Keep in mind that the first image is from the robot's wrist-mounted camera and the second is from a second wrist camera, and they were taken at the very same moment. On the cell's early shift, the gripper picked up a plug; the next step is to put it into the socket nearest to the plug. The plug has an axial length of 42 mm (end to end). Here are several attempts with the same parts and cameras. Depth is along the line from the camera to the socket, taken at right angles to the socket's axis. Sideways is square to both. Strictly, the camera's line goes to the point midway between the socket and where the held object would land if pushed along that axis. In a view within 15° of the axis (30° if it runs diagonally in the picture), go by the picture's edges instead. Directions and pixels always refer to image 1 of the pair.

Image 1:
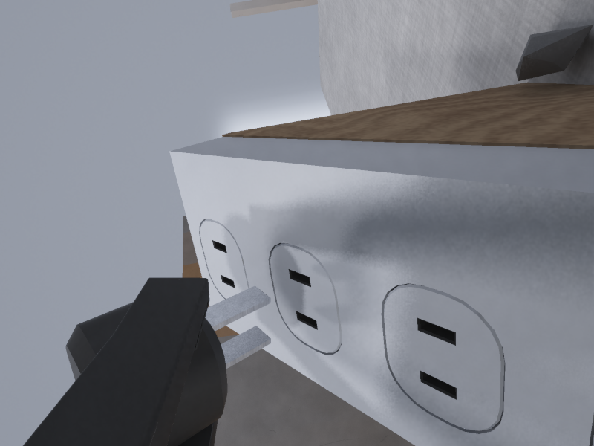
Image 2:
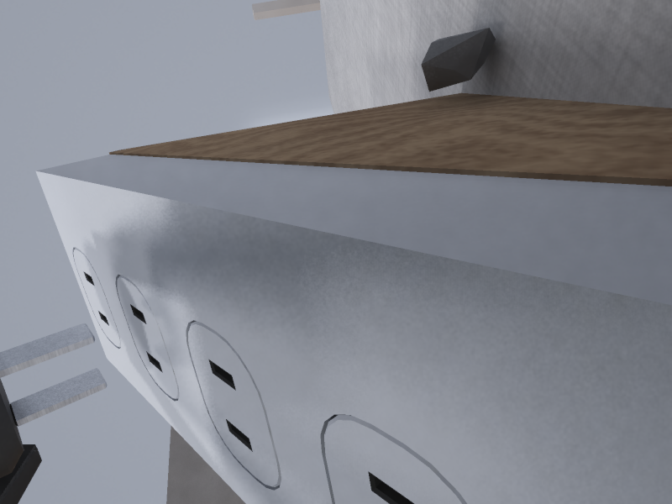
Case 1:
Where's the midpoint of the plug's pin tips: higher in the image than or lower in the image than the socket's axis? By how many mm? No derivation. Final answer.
higher, 2.2 mm
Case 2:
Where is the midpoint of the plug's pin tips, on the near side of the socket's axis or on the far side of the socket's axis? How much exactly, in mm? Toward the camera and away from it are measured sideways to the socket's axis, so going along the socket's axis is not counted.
far side, 3.6 mm
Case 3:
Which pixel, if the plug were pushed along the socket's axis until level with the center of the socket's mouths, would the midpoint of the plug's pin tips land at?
(292, 296)
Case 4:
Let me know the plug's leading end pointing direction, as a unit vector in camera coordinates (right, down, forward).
[0.76, -0.28, 0.58]

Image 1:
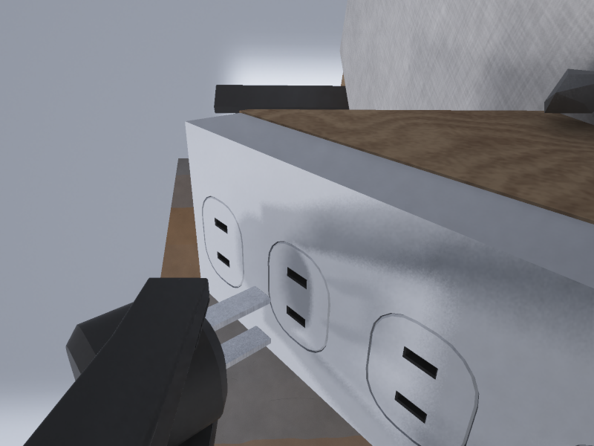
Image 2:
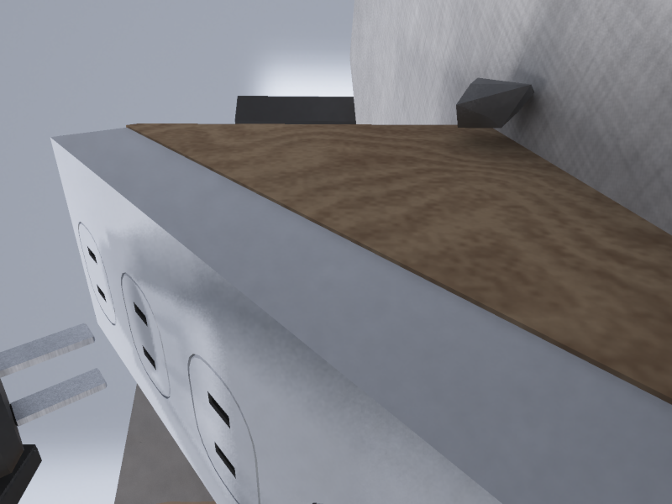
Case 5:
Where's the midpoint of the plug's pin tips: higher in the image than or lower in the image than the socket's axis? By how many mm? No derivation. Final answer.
0.0 mm
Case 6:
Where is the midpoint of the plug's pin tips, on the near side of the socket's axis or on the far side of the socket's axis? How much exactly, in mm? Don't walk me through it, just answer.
0.0 mm
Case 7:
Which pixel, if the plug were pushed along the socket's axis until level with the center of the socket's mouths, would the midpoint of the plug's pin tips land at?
(296, 297)
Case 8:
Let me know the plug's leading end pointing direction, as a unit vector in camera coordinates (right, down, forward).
[0.76, -0.28, 0.58]

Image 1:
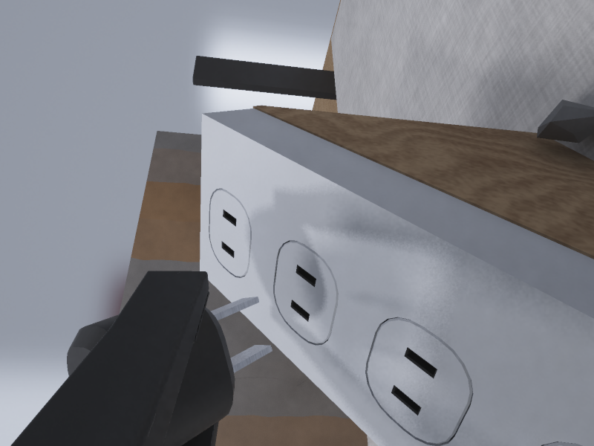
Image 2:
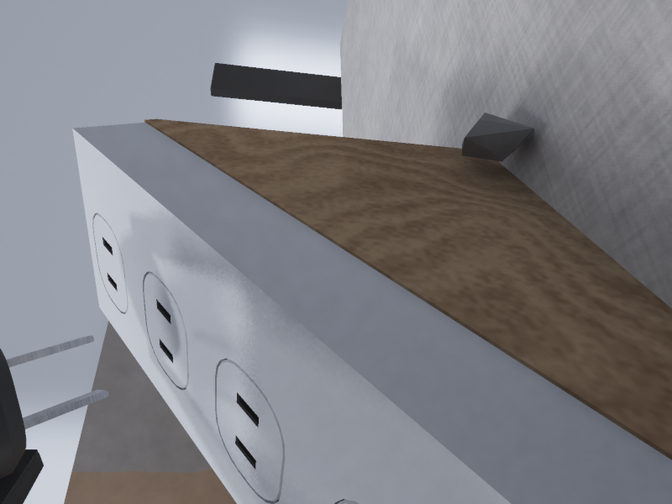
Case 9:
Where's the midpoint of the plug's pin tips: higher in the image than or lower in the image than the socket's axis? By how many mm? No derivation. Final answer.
lower, 1.7 mm
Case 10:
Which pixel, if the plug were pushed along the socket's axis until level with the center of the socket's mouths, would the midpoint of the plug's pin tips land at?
(304, 299)
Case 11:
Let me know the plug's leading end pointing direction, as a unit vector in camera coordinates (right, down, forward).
[0.67, -0.17, 0.72]

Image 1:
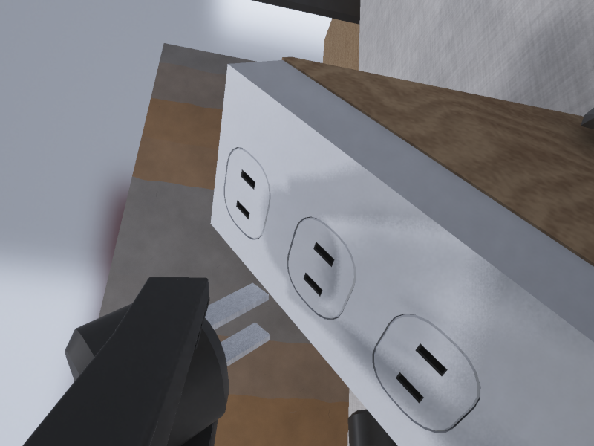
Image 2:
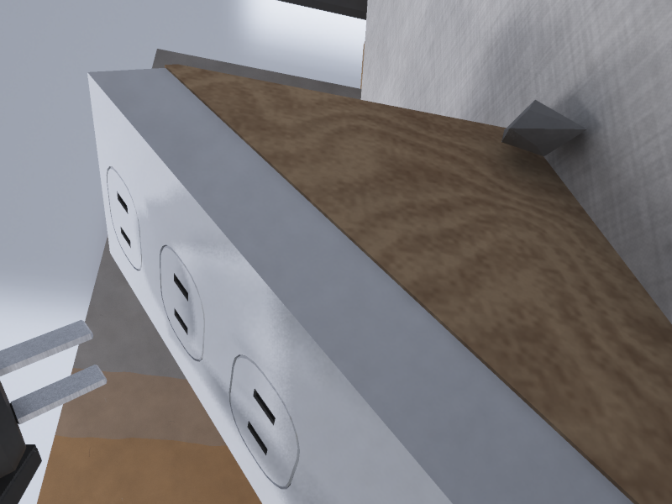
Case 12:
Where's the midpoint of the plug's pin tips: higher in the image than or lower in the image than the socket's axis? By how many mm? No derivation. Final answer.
lower, 3.2 mm
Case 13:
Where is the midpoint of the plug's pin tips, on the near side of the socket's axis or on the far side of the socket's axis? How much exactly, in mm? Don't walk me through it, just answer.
near side, 0.1 mm
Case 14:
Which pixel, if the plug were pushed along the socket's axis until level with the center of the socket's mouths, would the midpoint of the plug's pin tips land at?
(323, 279)
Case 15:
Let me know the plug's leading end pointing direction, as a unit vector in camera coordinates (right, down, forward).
[0.74, -0.31, 0.59]

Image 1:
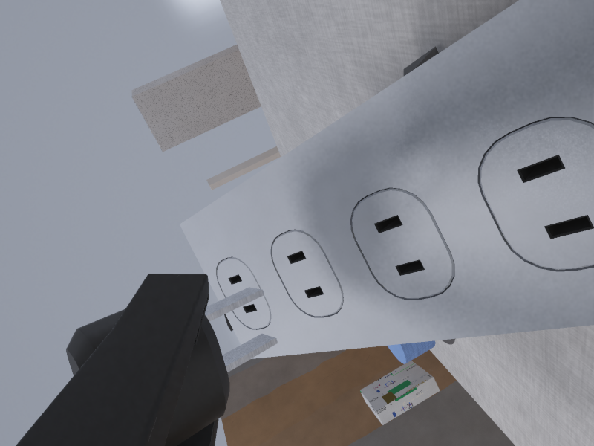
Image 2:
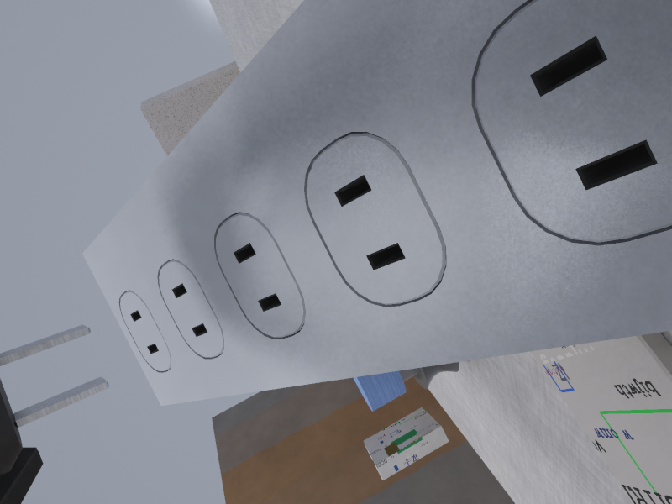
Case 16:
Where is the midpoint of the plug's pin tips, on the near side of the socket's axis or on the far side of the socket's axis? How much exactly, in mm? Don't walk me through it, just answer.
near side, 12.5 mm
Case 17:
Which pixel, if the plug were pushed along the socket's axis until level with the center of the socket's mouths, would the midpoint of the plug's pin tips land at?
(331, 264)
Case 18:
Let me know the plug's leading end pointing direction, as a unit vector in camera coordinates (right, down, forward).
[0.76, -0.28, 0.58]

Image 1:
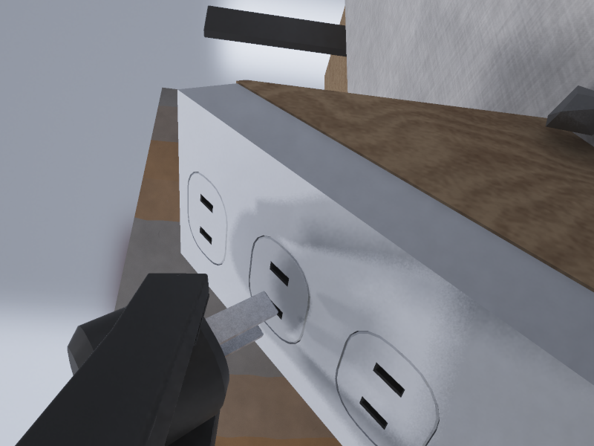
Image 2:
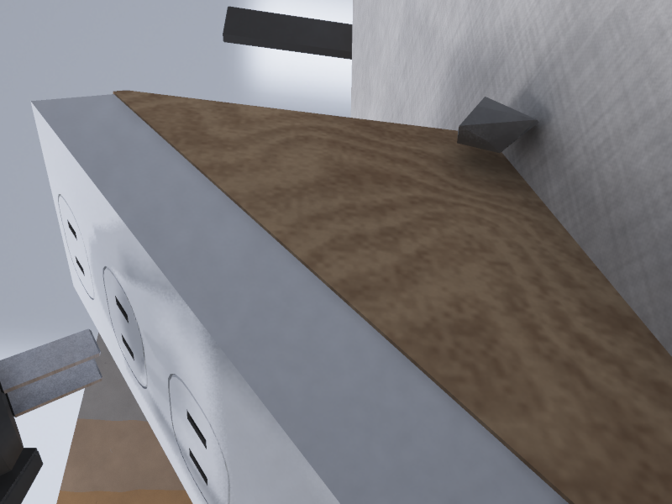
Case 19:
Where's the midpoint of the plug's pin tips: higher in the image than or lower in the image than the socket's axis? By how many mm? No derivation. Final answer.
lower, 3.9 mm
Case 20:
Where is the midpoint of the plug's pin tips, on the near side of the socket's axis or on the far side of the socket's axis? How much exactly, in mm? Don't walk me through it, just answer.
near side, 3.1 mm
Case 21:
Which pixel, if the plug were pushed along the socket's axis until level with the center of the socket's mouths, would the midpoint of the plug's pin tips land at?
(288, 301)
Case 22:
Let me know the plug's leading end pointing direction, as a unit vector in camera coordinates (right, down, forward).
[0.76, -0.28, 0.58]
